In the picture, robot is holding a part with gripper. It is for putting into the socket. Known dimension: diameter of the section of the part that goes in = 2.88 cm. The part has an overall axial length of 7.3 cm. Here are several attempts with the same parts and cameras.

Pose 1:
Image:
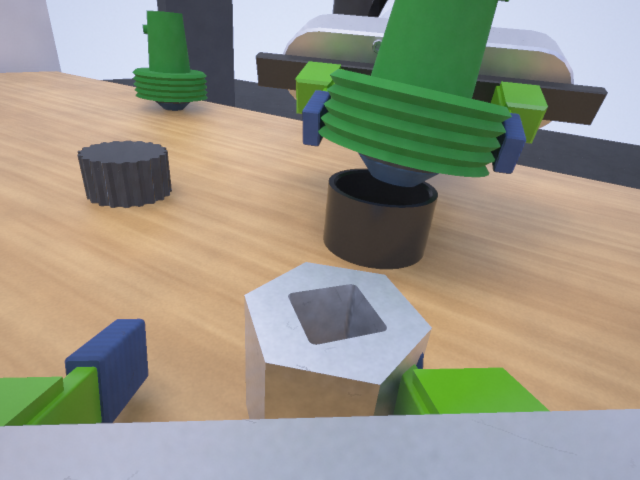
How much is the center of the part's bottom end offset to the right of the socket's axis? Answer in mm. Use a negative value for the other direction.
+3

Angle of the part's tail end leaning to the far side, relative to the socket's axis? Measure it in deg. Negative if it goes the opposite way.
+5
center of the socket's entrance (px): (382, 185)
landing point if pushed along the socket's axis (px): (392, 185)

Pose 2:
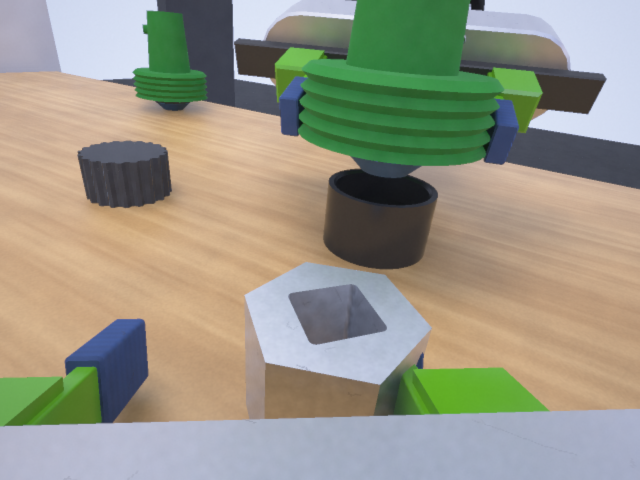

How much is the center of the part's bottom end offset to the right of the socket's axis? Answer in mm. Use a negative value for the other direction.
0

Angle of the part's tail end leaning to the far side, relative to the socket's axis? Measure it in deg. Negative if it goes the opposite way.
0
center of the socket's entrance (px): (382, 185)
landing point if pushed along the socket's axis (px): (380, 191)

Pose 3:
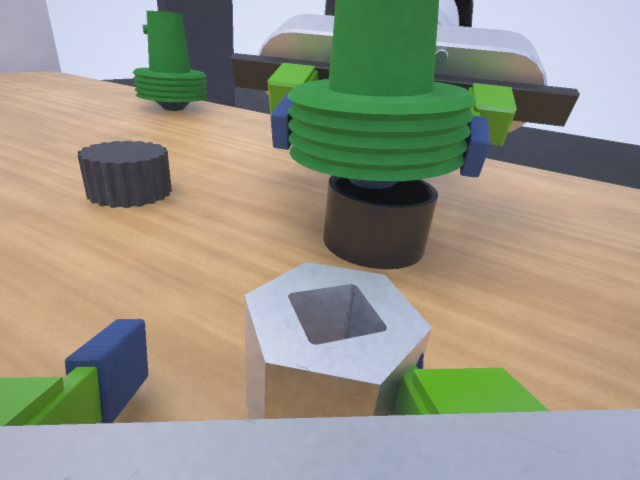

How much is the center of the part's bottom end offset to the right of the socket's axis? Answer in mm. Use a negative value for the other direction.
-4

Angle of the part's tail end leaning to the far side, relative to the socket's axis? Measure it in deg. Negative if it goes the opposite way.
-2
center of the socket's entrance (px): (382, 185)
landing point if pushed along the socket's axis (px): (372, 183)

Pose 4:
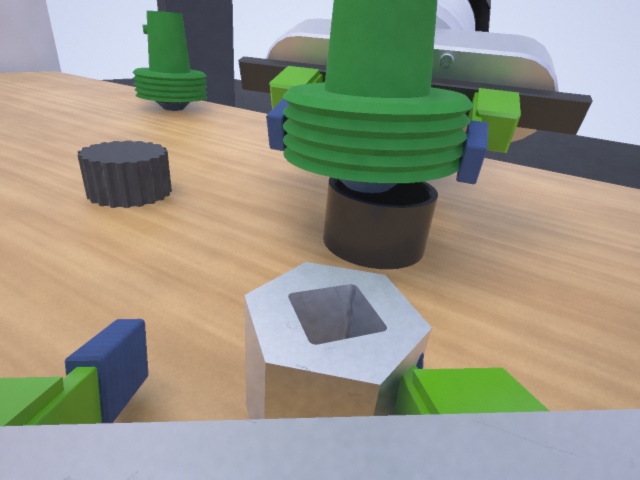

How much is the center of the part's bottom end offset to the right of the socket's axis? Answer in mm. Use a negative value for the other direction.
-5

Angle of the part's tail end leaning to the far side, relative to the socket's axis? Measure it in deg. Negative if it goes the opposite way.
0
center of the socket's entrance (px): (382, 185)
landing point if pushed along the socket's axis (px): (367, 186)

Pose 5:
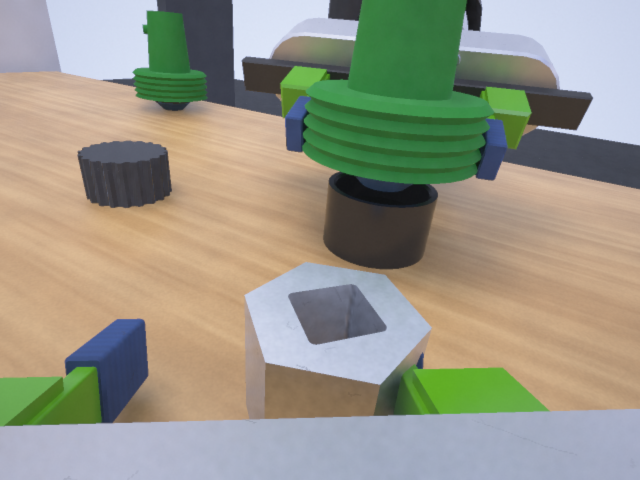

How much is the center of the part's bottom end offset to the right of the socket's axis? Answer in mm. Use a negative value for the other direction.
0

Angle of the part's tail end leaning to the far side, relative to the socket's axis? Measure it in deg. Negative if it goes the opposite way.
0
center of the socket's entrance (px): (382, 185)
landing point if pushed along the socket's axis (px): (382, 185)

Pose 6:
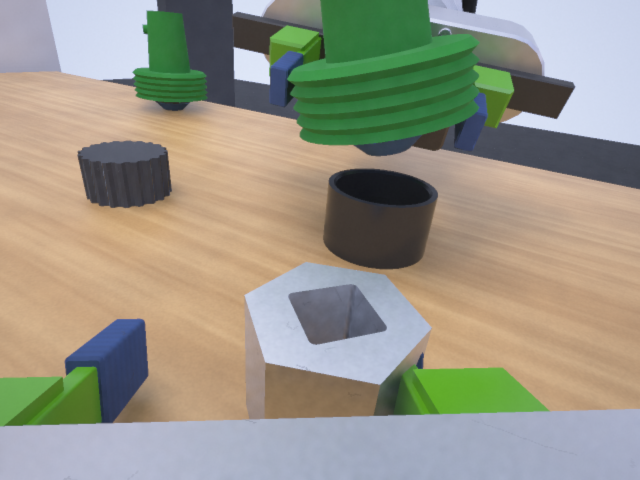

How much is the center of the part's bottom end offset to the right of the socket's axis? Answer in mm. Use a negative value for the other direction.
0

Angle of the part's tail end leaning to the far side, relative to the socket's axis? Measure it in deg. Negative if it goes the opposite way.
-3
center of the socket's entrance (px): (382, 185)
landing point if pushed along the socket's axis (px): (382, 182)

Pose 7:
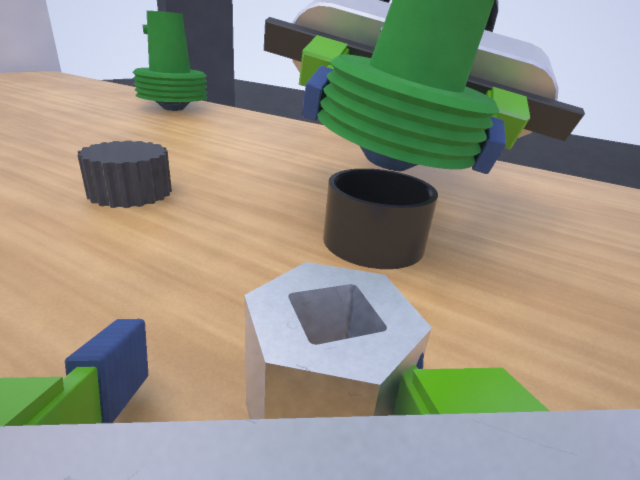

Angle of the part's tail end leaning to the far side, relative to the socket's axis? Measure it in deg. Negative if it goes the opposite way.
-1
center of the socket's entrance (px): (382, 185)
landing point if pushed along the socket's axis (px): (384, 174)

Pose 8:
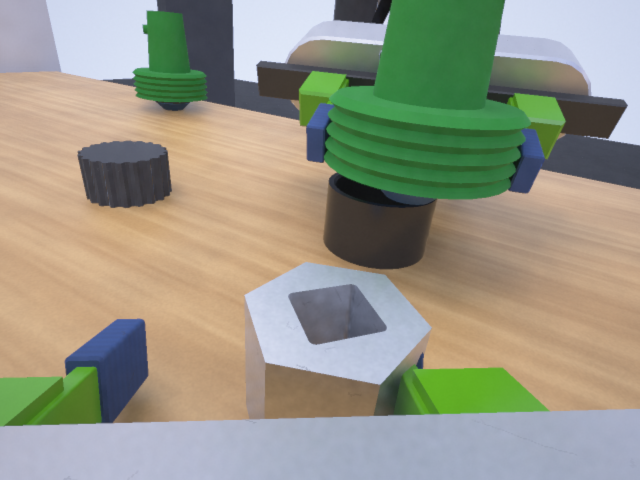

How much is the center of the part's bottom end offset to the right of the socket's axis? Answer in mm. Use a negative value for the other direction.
+9

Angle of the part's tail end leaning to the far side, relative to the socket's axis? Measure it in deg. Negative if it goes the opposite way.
0
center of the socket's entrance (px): (382, 185)
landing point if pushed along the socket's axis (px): (407, 195)
